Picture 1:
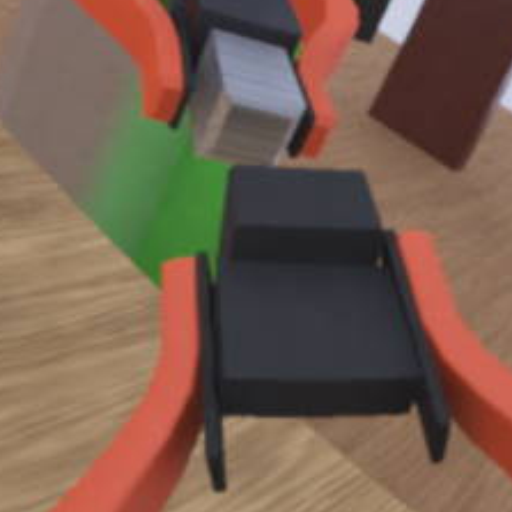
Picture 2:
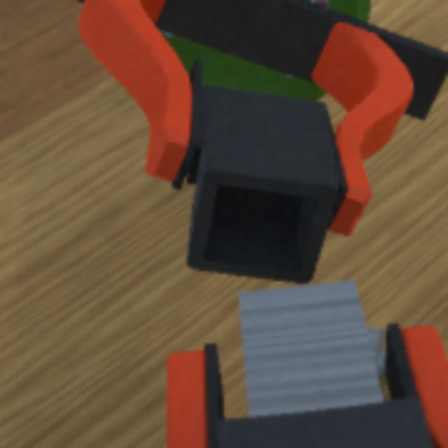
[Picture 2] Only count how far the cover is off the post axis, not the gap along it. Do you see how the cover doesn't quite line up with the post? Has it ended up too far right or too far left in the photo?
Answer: It's ended up too far left.
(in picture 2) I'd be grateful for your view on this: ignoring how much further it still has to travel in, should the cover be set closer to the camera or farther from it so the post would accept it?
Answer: closer
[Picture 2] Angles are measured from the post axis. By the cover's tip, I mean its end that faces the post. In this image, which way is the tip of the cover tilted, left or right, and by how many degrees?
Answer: Left, 4 degrees
